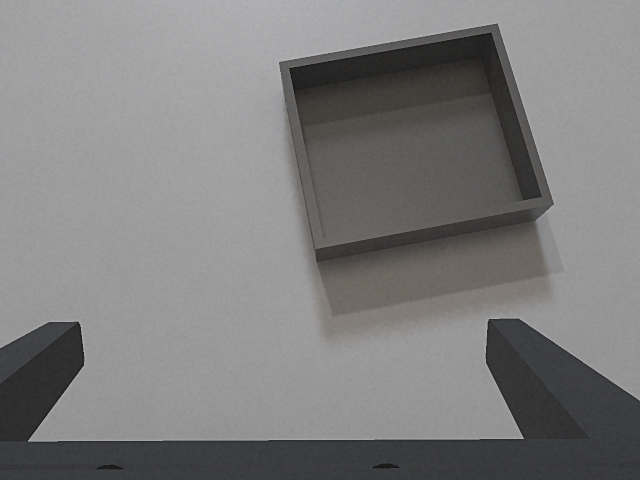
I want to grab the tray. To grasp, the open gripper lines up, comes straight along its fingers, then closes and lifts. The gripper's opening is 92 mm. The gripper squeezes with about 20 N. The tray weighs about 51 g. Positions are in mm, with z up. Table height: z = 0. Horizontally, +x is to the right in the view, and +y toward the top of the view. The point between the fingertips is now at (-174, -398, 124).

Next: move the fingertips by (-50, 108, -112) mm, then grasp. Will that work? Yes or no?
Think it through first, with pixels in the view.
Open fingertips: (95, 129) and (296, 127)
Their height above the table: 12 mm
Way in: a finger hits the tray at (303, 139).
Answer: No

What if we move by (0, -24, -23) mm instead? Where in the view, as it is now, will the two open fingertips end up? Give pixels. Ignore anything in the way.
(108, 446) and (470, 444)

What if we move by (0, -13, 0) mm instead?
(76, 399) and (490, 396)

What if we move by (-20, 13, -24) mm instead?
(50, 302) and (387, 300)
